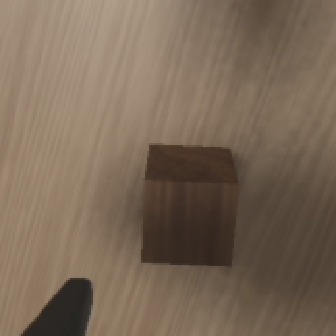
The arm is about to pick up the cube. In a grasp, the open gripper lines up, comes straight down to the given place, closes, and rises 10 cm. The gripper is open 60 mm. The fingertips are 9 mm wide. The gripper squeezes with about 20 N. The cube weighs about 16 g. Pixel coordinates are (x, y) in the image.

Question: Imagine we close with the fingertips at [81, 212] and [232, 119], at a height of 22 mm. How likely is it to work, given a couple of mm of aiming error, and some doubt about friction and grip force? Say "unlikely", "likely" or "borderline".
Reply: unlikely
